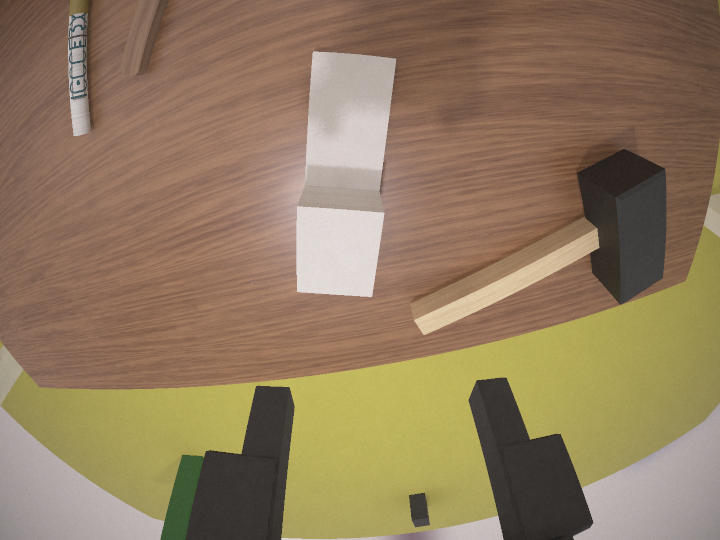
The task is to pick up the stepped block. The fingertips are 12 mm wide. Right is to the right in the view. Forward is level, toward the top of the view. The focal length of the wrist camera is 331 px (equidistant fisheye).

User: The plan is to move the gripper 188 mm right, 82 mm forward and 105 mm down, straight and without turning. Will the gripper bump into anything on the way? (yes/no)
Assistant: no

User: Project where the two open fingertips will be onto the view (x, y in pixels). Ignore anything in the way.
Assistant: (616, 135) and (669, 151)

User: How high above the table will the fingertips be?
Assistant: 58 mm

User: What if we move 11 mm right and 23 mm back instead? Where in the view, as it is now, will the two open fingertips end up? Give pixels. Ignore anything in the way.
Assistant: (329, 429) and (482, 419)

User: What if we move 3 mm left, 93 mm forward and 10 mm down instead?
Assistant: (243, 92) and (515, 98)

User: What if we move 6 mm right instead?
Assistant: (310, 396) and (487, 387)

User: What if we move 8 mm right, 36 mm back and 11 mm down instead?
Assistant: (324, 420) and (462, 413)

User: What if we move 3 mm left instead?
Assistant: (285, 395) and (464, 390)

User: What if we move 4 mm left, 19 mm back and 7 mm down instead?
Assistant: (292, 407) and (448, 403)

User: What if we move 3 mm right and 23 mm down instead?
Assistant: (305, 347) and (462, 343)

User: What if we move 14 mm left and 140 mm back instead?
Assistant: (304, 505) and (397, 504)
